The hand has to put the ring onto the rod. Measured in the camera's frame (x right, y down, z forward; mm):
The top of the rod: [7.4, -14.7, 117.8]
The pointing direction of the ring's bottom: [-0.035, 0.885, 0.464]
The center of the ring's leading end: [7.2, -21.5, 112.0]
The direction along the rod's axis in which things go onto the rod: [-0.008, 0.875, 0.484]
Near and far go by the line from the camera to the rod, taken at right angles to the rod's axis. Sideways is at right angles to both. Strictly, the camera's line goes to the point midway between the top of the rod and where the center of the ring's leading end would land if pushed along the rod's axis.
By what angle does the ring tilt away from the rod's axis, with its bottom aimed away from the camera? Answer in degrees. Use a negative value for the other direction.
-1

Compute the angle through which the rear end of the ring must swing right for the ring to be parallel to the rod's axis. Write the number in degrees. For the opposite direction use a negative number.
-1

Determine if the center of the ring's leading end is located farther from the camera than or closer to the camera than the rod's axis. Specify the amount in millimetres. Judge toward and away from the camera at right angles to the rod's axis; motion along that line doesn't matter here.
1.7 mm closer
